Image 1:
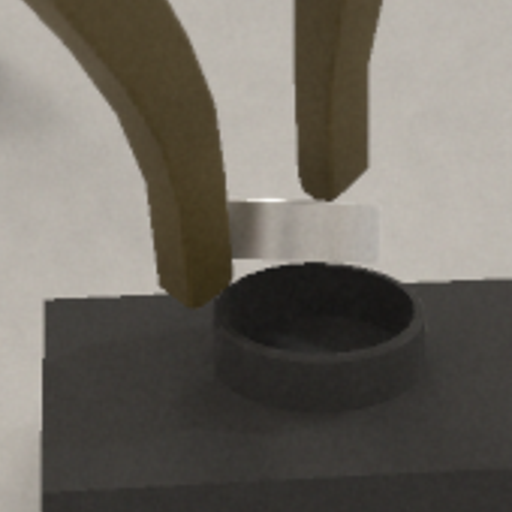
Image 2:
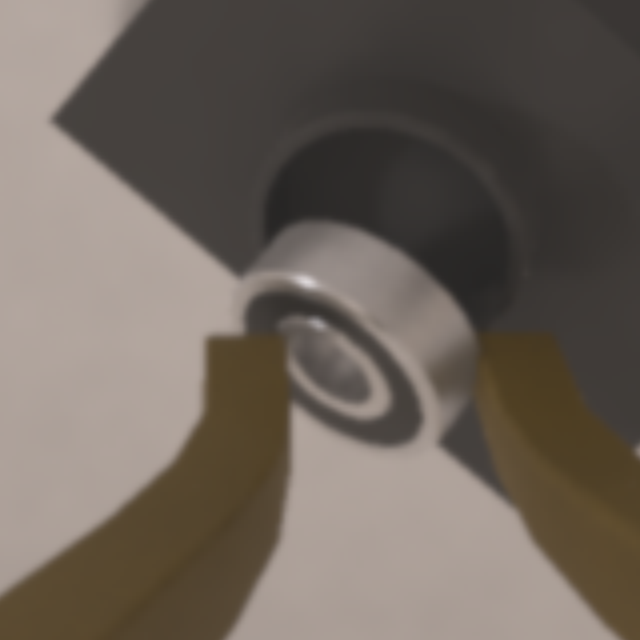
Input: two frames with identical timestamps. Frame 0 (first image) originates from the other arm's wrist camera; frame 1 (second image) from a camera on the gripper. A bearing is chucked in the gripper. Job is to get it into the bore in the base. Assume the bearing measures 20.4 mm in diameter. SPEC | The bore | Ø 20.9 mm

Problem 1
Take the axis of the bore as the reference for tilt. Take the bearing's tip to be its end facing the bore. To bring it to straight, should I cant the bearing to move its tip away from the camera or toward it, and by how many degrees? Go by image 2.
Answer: Tip away from the camera, 22°
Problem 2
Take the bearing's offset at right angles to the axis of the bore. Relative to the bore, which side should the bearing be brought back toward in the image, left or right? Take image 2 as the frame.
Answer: Left
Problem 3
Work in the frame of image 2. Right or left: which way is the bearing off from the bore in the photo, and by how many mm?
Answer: Right, 2.0 mm
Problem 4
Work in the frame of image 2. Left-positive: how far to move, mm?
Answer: 2.0 mm
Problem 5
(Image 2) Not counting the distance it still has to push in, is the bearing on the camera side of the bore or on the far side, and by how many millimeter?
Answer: On the far side, 4.2 mm.
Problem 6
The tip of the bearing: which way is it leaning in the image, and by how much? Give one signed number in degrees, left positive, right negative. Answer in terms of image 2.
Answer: -12°
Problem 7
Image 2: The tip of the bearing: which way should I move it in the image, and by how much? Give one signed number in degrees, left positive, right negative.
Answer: 12°
